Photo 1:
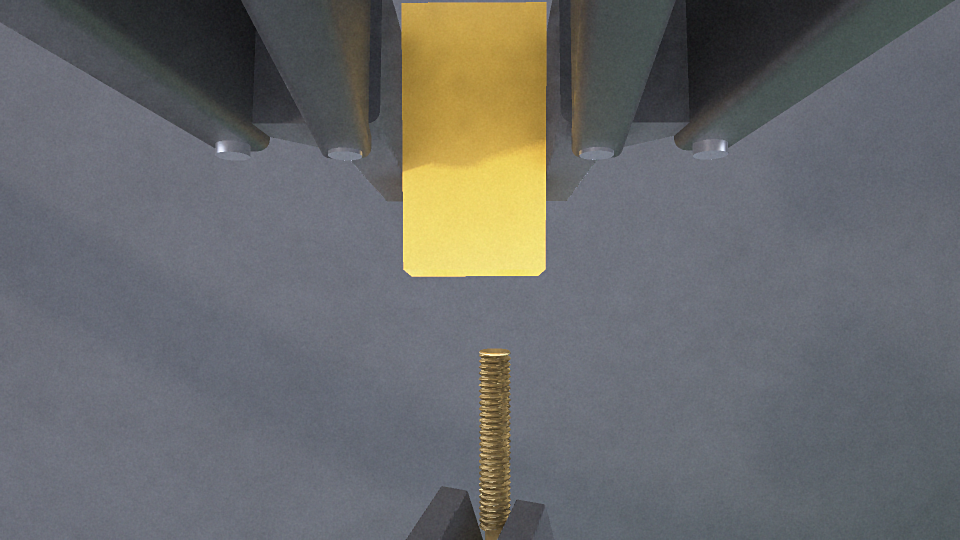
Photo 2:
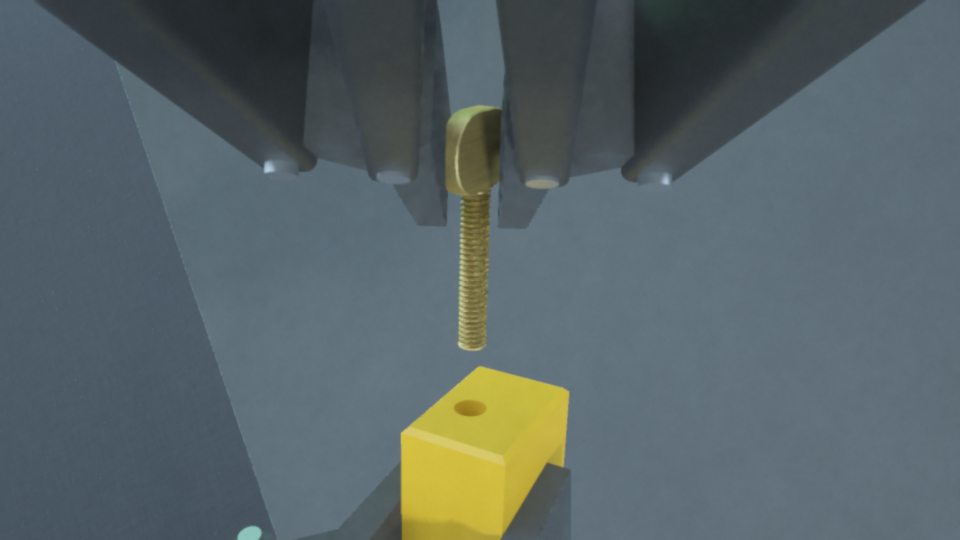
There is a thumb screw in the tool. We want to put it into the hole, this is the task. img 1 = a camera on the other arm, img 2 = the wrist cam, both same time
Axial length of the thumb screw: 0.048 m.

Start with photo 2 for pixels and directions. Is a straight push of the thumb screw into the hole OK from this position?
Yes. It's lined up and straight, so guide it straight in.
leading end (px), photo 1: (494, 350)
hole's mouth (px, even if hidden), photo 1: (494, 271)
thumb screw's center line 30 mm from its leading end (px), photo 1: (494, 510)
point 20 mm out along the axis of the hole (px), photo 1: (494, 379)
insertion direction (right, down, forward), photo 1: [0.00, -1.00, -0.06]
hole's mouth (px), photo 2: (470, 407)
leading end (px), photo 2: (471, 344)
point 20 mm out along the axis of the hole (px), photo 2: (472, 321)
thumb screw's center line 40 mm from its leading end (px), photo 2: (477, 152)
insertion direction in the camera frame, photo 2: [-0.03, 0.94, 0.34]
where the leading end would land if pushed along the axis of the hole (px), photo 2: (470, 407)
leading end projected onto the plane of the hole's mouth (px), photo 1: (494, 271)
